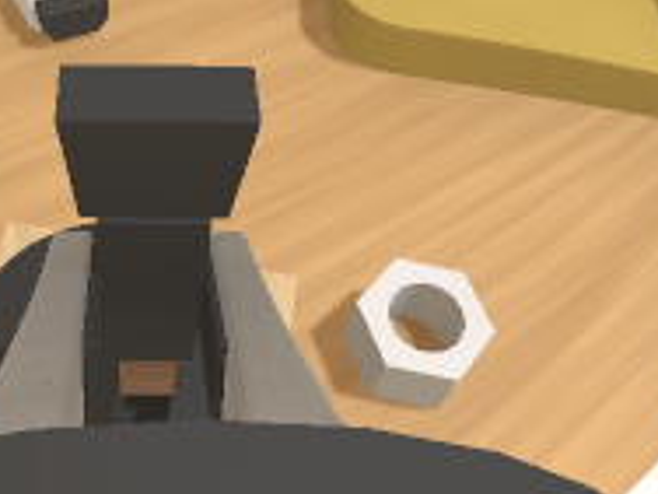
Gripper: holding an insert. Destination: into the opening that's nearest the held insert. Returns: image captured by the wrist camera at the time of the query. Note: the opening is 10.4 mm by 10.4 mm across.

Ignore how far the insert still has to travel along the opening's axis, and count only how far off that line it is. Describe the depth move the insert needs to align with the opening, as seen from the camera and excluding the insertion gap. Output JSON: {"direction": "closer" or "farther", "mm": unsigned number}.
{"direction": "closer", "mm": 2.7}
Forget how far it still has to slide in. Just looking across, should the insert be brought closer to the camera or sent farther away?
closer
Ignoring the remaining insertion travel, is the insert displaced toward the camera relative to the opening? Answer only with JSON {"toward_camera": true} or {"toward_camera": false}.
{"toward_camera": false}
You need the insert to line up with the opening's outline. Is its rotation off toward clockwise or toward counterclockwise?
It's off toward counterclockwise.
